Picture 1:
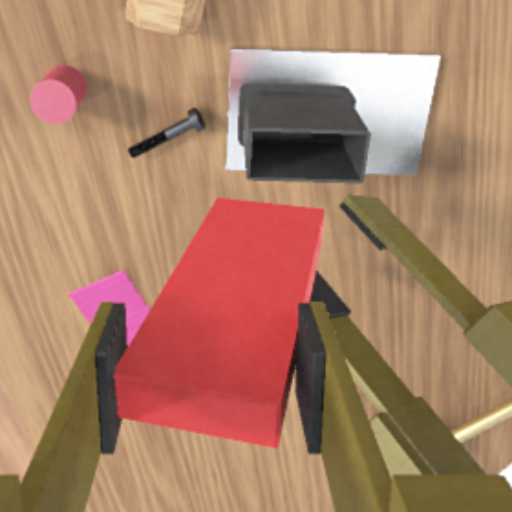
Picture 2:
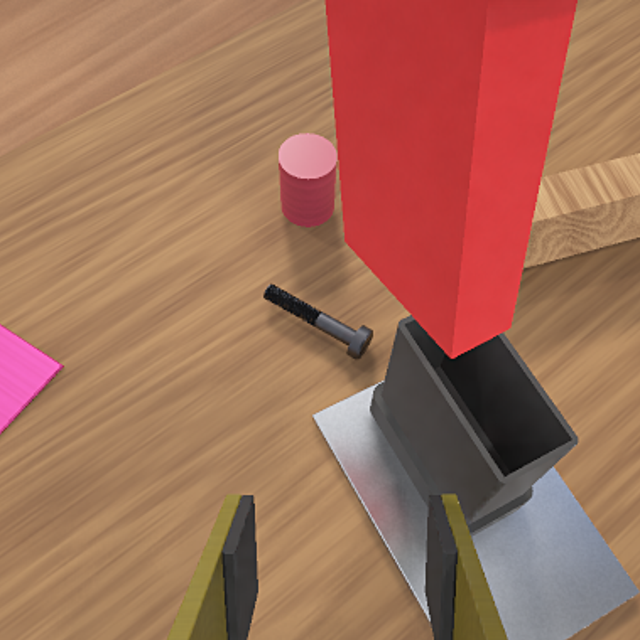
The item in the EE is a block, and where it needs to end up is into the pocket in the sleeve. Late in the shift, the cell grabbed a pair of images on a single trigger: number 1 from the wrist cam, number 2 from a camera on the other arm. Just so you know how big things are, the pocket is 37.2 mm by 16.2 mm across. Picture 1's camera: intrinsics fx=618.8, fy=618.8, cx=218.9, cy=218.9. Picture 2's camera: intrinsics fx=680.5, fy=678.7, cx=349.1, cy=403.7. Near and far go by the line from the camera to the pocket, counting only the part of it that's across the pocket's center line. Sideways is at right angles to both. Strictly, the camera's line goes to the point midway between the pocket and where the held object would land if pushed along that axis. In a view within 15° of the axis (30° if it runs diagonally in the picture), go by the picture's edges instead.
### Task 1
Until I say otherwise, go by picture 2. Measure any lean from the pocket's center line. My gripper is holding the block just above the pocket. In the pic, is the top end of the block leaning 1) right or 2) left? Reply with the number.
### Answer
2
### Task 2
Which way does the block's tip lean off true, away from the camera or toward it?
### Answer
Toward
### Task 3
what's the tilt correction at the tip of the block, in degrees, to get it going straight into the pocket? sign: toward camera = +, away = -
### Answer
-9°
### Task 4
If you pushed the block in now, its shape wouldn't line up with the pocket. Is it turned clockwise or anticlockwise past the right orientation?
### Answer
It's turned anticlockwise past it.
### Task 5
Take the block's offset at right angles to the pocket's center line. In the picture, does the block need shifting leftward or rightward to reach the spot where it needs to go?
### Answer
It needs shifting rightward.
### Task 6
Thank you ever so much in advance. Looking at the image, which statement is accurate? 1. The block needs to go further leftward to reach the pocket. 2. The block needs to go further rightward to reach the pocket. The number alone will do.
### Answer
2
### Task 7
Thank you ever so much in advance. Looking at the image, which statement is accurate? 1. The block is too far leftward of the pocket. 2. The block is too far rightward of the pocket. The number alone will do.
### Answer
1
